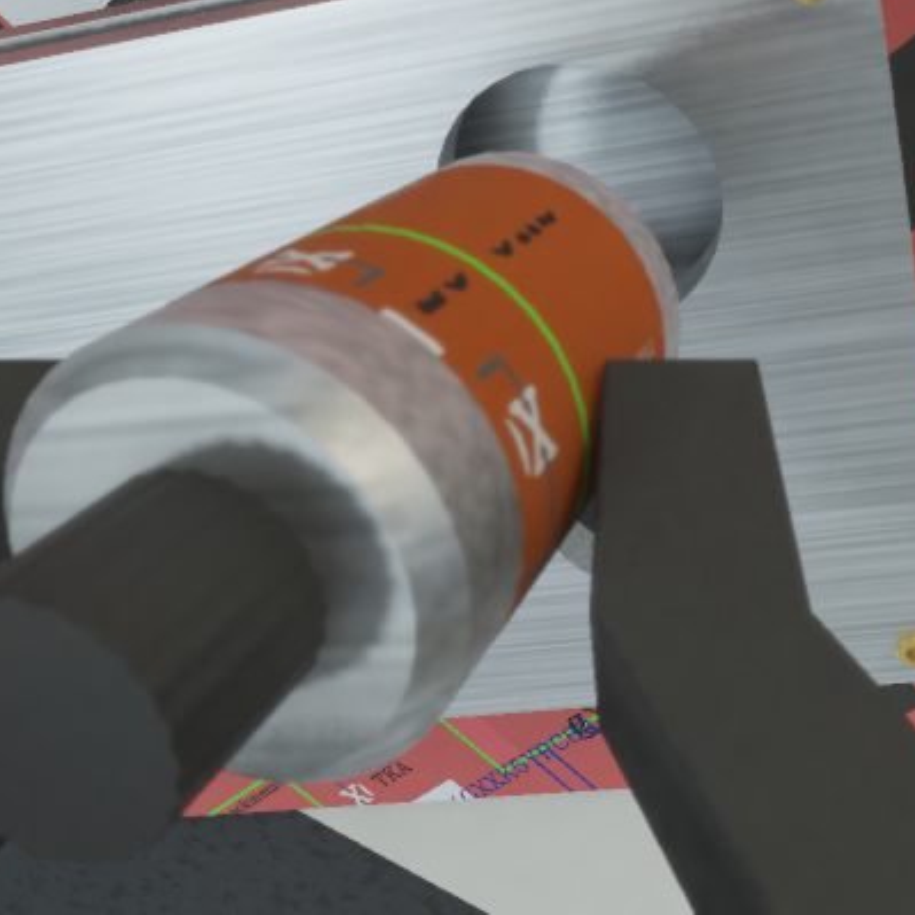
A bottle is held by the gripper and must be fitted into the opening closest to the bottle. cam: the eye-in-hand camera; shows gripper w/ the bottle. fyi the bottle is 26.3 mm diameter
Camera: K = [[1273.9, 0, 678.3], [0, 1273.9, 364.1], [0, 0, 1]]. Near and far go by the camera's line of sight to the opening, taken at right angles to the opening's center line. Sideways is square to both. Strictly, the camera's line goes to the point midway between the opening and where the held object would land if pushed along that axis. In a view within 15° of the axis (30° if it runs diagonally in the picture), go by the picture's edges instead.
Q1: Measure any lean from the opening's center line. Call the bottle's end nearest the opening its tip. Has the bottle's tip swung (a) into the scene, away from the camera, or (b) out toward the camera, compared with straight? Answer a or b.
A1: a

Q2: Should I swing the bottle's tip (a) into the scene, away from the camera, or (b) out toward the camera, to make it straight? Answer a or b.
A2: b

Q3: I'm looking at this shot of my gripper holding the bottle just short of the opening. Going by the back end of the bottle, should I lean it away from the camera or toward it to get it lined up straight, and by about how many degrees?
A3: Away from the camera, 5°

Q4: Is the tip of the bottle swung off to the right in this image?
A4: Yes.

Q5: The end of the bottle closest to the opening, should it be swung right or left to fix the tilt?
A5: It should be swung left.
